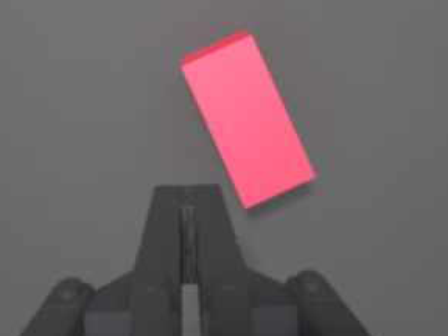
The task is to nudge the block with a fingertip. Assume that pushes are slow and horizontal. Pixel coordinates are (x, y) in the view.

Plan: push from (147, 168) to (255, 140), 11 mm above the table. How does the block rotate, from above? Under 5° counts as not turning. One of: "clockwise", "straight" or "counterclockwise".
counterclockwise
